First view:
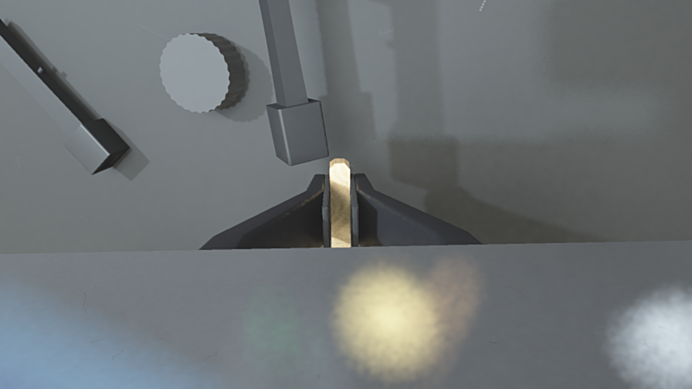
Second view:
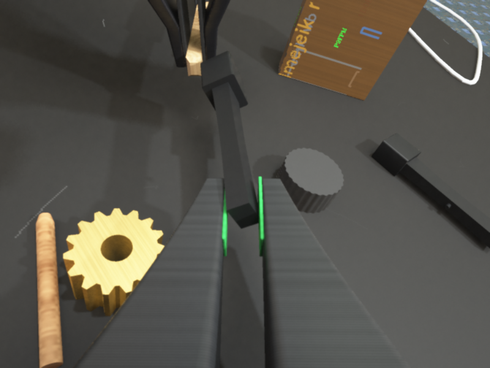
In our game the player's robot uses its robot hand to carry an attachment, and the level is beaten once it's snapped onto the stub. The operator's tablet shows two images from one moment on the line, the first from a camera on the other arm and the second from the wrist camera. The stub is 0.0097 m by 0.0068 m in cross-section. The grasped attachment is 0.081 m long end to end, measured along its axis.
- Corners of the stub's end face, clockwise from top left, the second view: (189, 62), (197, 62), (198, 74), (191, 74)
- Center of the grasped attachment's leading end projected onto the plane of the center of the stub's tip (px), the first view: (302, 161)
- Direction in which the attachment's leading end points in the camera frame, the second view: [-0.12, -0.76, 0.64]
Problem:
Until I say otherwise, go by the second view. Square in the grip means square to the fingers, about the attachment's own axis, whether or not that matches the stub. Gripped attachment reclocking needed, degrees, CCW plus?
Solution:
-22°
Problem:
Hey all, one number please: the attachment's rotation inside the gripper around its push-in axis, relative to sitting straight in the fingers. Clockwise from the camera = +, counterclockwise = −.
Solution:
-22°
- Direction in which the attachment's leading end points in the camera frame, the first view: [0.14, 0.93, 0.35]
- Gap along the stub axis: 1.8 mm
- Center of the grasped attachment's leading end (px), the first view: (302, 156)
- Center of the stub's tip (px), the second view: (194, 68)
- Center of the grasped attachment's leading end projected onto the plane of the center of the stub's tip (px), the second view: (222, 70)
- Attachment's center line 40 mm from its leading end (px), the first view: (279, 35)
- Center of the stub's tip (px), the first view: (339, 161)
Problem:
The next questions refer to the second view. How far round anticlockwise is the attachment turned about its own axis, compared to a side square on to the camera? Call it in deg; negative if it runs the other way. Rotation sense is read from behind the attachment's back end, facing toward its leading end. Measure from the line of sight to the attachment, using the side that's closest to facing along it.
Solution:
16
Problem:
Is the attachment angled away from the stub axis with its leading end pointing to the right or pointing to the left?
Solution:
Left
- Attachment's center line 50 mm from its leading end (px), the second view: (233, 146)
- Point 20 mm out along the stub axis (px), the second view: (189, 94)
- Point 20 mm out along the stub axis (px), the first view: (338, 103)
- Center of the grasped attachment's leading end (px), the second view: (221, 72)
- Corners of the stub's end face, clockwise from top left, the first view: (334, 158), (344, 158), (344, 163), (334, 163)
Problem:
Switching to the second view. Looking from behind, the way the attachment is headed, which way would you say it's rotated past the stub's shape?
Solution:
Counterclockwise.
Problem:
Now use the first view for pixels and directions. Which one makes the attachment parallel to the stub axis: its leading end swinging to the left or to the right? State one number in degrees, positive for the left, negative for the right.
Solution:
7
